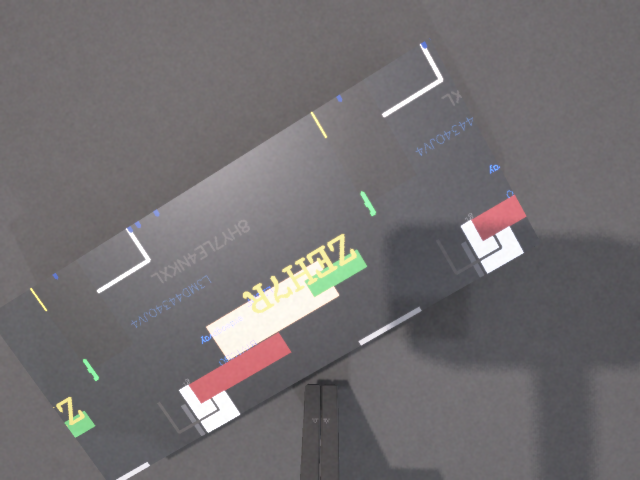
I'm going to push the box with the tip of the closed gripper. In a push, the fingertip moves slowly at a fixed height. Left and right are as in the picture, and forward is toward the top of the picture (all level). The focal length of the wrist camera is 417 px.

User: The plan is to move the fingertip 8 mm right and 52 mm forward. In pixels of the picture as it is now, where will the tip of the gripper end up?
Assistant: (347, 227)

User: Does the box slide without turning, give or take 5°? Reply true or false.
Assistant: false

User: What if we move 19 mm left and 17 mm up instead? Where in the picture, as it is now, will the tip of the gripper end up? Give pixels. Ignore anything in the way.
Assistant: (248, 430)
